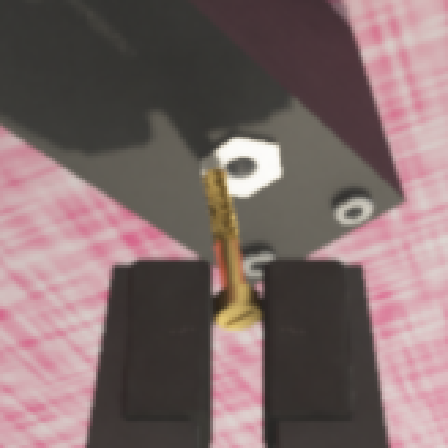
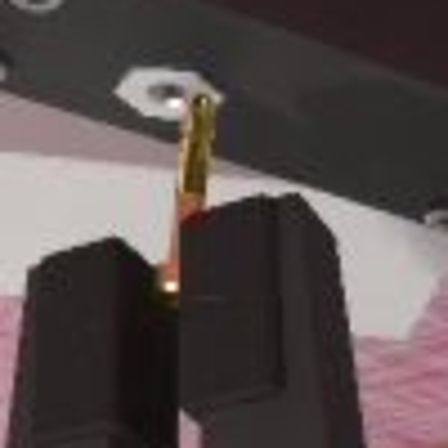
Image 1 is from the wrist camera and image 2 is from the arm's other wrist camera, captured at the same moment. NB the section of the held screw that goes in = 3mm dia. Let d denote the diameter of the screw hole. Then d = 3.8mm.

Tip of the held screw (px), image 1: [215, 175]
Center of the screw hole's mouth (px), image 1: [240, 168]
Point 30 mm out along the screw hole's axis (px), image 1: [284, 376]
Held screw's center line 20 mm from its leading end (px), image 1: [238, 311]
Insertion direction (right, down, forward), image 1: [-0.16, -0.83, 0.53]
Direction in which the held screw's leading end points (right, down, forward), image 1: [-0.14, -0.84, 0.53]
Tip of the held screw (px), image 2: [200, 101]
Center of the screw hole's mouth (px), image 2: [168, 94]
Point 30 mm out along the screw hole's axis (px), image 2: [132, 385]
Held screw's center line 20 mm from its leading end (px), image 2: [180, 290]
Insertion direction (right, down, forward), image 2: [0.11, -0.93, 0.35]
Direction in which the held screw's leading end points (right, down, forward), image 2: [0.10, -0.93, 0.36]
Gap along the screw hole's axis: 1.1 mm
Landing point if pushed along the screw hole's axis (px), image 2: [201, 92]
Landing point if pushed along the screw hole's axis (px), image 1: [213, 168]
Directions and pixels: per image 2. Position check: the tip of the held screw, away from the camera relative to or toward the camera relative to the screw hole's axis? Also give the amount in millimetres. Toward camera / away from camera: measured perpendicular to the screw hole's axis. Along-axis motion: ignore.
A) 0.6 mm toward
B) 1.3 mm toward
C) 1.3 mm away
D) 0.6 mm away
B
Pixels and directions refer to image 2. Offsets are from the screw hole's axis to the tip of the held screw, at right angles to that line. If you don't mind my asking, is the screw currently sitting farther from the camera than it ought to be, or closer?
closer
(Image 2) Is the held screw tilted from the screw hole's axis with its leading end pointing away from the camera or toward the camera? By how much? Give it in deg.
Away, 1 degree
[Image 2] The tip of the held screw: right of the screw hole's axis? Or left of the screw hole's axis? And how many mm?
Right, 3.1 mm
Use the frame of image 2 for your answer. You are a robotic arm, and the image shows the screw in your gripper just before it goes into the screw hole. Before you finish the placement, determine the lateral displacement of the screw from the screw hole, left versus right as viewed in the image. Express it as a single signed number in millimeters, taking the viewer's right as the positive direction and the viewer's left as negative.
+3.1 mm
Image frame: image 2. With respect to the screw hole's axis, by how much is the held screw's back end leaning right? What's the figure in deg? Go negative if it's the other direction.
+1
